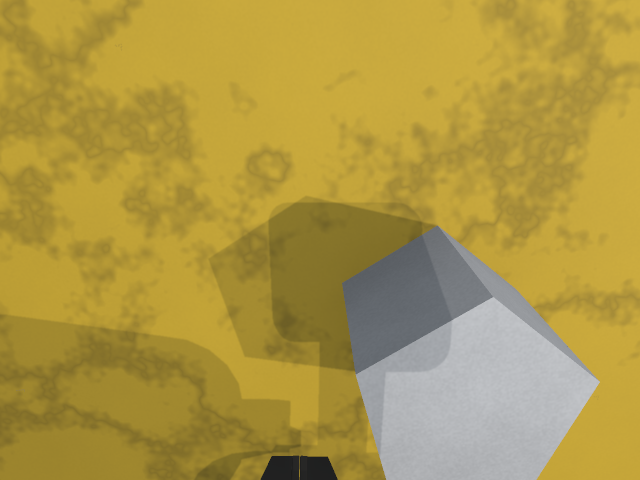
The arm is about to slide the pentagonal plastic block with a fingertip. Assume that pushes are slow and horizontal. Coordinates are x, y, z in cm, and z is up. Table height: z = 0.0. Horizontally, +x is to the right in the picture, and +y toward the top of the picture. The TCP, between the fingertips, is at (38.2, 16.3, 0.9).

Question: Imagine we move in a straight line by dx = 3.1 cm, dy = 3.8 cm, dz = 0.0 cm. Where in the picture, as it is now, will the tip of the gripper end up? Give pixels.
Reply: (411, 350)

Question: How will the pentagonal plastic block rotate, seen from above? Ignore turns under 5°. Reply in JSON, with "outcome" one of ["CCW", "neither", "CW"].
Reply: {"outcome": "neither"}

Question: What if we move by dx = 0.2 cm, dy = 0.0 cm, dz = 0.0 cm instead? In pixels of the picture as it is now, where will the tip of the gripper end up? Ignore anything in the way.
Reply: (305, 462)

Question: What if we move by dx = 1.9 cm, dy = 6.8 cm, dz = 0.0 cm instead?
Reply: (372, 249)

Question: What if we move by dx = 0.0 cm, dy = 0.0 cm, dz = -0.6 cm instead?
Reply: (300, 448)
